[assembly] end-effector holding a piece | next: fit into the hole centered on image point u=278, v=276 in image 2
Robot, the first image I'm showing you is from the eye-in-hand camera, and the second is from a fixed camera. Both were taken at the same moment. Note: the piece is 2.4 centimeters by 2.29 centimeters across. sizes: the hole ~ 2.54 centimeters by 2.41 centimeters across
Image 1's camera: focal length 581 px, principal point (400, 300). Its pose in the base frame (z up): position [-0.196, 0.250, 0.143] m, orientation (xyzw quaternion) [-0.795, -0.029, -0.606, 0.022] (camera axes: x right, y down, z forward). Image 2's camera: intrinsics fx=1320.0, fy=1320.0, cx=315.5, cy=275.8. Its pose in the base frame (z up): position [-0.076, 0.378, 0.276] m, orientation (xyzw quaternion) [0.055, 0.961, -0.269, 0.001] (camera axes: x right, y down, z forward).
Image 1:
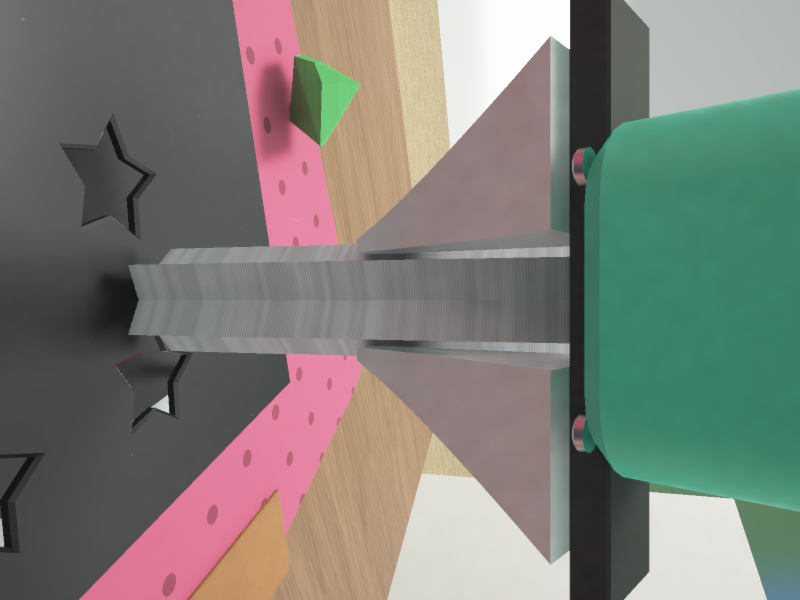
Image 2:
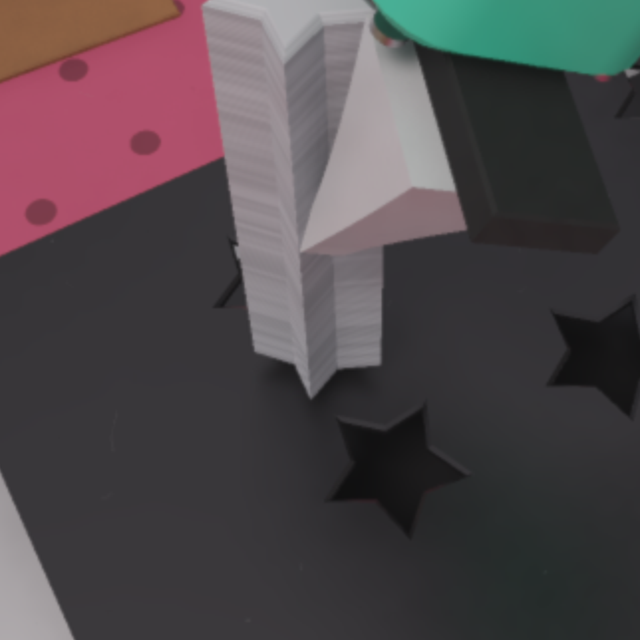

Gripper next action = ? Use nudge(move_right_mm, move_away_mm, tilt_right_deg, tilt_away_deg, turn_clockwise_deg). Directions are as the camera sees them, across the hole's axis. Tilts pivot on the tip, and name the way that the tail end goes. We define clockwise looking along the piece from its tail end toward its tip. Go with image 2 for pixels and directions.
nudge(-7.1, 17.9, 0, 0, -18)
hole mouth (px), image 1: (157, 377)
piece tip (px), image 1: (155, 299)
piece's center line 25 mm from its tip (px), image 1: (253, 299)
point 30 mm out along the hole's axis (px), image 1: (270, 381)
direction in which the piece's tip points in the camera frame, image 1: [-0.96, 0.00, 0.26]
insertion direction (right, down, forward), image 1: [-0.96, 0.00, 0.26]
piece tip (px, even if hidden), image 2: (320, 343)
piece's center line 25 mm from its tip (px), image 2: (316, 275)
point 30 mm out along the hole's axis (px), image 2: (268, 191)
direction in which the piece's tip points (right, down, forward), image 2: [0.03, 0.52, 0.85]
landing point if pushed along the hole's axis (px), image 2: (320, 352)
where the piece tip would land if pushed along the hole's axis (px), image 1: (142, 299)
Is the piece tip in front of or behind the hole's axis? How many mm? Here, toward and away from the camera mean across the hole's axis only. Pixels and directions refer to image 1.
in front, 6.8 mm
